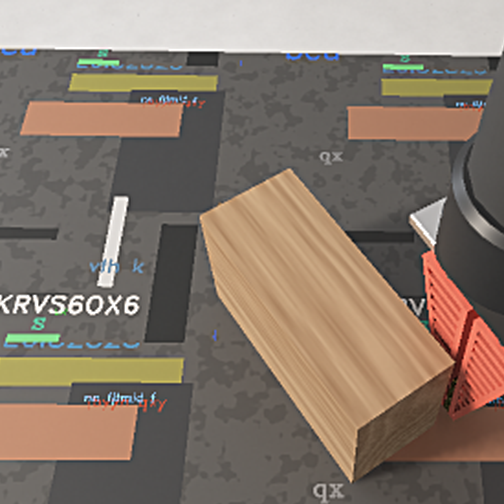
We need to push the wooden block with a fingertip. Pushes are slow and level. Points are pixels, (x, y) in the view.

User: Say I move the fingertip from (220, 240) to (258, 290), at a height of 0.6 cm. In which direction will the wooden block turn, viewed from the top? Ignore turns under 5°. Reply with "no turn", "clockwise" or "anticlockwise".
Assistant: no turn
